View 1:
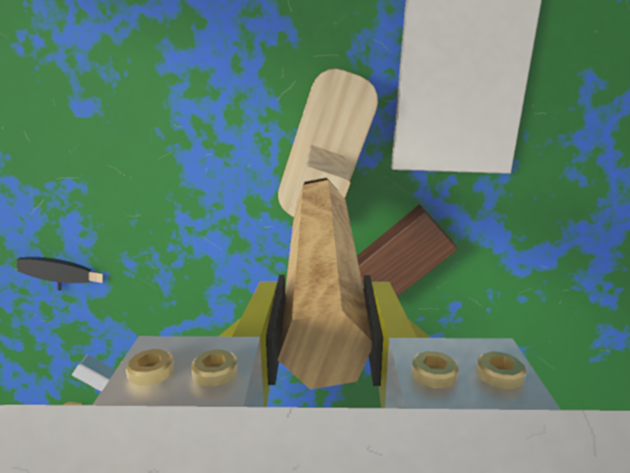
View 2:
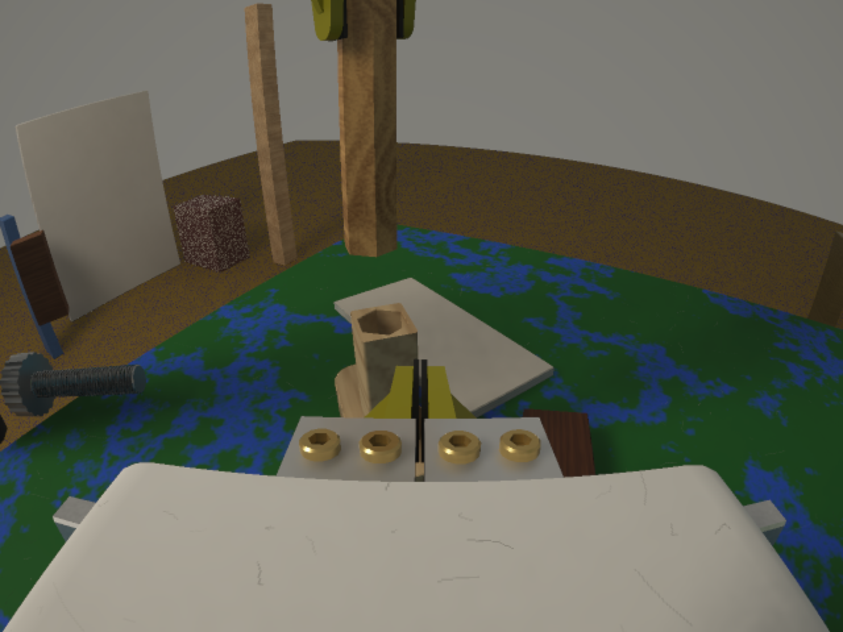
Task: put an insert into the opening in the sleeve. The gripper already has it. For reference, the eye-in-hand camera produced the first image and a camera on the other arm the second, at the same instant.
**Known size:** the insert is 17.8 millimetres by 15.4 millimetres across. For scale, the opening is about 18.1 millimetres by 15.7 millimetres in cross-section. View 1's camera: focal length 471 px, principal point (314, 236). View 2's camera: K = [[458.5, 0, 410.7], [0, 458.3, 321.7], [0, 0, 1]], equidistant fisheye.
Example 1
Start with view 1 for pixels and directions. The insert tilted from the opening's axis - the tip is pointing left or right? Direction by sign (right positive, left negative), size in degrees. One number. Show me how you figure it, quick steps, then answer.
Tip at (319, 203)
50 mm back along its center line: (322, 265)
If it were straight, that would be at (317, 261)
The difference has a component of 5.0 px right
At about 3.98 px/mm, that's 5.0 / 3.98 = 1.3 mm
Its rear end leans asin(1.3 / 50) = 1° that way, so its tip points left
Answer: -1
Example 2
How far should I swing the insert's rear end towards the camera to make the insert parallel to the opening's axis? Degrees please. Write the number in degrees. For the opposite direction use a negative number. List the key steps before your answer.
Tip at (319, 203)
50 mm back along its center line: (322, 265)
If it were straight, that would be at (317, 261)
The difference has a component of 4.5 px farther from the camera
At about 3.64 px/mm, that's 4.5 / 3.64 = 1.2 mm
Its rear end leans asin(1.2 / 50) = 1° that way, so its tip points closer to the camera
Answer: 1
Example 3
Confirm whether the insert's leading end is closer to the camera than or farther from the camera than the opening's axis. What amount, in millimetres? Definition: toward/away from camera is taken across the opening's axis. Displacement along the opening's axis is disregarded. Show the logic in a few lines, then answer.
View 1: tip at (319, 203), opening at (319, 198)
View 2: tip at (370, 246), opening at (382, 321)
Let g be the gap along the axis, d the offset away from view 1's camera, and s the offset to the right in view 1
s ≈ 0.3 mm
In view 1 it looks 1.9 mm out along the axis: 0.28 g + 0.96 d = 1.9
In view 2 it looks 24.5 mm out along the axis: 0.86 g - 0.45 d + 0.24 s = 24.5
Solving: g = 25.5 mm, d = -5.5 mm
Answer: Closer, 5.5 mm
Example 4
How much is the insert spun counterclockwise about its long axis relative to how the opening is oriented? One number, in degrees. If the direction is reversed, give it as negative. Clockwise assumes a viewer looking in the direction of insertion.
0
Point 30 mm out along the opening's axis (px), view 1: (318, 222)
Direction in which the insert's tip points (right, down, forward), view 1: [0.00, -0.38, 0.93]
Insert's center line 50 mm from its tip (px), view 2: (366, 91)
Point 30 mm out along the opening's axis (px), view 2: (377, 238)
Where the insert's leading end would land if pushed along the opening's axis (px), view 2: (375, 314)
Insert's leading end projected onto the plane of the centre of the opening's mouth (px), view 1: (320, 185)
